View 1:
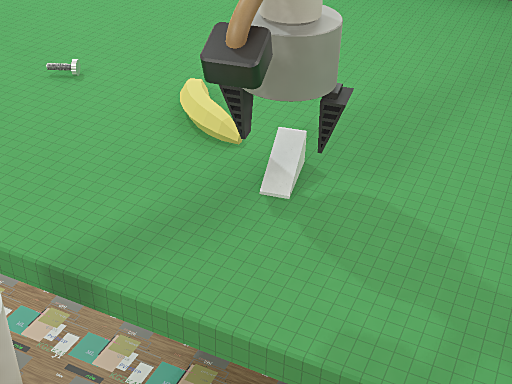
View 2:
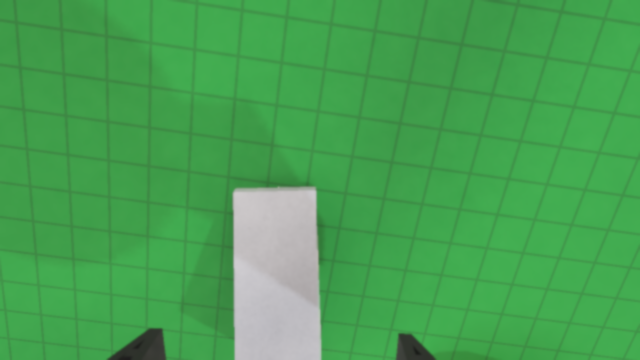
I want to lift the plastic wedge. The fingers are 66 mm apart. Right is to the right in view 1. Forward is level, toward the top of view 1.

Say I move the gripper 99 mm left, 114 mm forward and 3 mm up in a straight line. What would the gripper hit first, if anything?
Nothing
